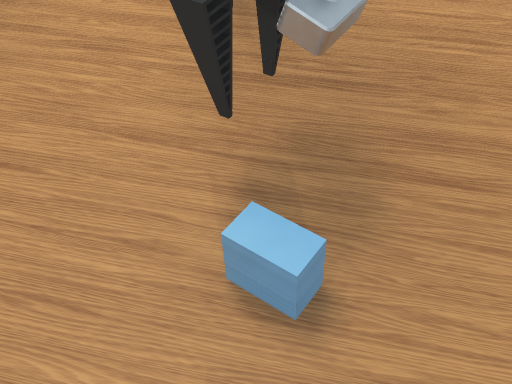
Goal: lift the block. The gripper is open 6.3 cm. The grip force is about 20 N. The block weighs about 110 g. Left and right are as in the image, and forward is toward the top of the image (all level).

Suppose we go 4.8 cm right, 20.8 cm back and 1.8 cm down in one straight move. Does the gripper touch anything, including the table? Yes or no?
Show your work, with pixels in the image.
Path of the gripper's tip: (248, 93) to (323, 317)
Height above the table: 5.8 cm to 3.9 cm
After 9.1 cm, a finger hits the block at (251, 201).
Answer: Yes
